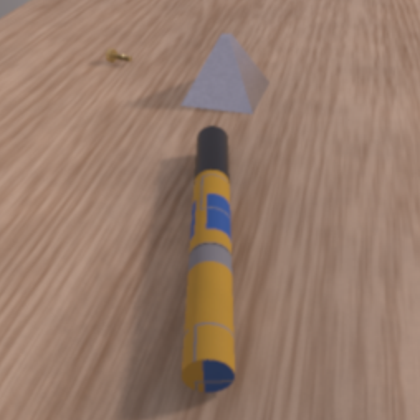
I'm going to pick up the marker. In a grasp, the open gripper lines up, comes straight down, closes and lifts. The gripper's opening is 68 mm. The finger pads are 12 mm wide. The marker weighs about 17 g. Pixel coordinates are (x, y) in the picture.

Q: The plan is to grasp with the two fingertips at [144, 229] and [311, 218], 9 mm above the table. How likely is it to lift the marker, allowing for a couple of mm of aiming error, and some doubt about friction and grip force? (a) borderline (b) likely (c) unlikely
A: a
